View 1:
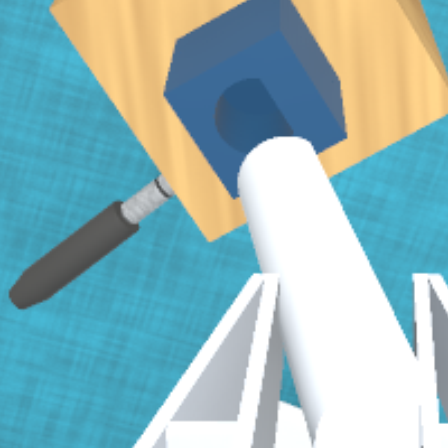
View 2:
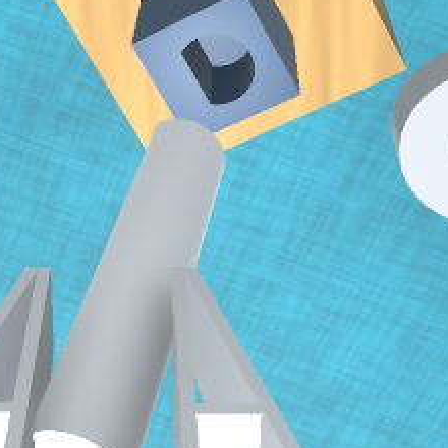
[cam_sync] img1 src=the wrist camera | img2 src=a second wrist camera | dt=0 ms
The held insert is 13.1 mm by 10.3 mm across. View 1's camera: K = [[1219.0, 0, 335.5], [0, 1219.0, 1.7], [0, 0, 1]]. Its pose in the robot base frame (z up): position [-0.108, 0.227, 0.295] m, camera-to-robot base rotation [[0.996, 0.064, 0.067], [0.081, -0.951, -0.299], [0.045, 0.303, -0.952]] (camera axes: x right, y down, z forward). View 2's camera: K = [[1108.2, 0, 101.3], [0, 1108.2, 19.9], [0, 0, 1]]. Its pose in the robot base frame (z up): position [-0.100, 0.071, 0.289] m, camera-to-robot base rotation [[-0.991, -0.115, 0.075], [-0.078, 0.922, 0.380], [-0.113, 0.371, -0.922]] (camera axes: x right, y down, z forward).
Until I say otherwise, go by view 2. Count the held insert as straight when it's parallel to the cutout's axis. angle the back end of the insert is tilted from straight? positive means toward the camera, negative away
-4°
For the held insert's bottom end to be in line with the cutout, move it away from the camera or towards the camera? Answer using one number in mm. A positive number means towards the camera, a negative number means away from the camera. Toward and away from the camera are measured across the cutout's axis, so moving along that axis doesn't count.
2.2
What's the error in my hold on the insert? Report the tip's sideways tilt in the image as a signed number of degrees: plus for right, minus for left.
8°
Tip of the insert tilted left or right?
Right
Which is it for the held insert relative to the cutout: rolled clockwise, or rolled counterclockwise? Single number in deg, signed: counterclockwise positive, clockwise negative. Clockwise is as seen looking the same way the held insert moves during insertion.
-29
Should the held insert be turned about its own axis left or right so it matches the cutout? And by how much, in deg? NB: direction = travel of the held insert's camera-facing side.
left, 29°
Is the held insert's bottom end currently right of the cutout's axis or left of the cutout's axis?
left
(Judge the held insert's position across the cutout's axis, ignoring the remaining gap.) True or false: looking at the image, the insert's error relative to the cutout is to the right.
False
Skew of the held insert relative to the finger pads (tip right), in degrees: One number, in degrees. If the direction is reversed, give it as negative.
13
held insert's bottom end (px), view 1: (284, 180)
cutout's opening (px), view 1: (256, 116)
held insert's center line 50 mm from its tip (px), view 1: (358, 368)
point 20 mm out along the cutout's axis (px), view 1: (253, 170)
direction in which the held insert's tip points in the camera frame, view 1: [-0.19, -0.23, 0.95]
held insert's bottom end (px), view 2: (182, 156)
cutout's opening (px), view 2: (215, 69)
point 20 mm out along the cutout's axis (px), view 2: (213, 122)
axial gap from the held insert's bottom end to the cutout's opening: 27.7 mm
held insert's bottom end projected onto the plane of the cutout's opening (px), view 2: (189, 79)
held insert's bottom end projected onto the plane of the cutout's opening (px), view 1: (283, 104)
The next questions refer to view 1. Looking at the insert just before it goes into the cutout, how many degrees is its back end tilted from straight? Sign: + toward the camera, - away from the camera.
+4°
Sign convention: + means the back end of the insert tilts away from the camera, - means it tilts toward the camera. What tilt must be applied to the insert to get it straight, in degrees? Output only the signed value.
+4
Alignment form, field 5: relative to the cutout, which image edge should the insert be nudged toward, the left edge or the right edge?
Left edge
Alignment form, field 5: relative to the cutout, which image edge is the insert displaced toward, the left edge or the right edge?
Right edge
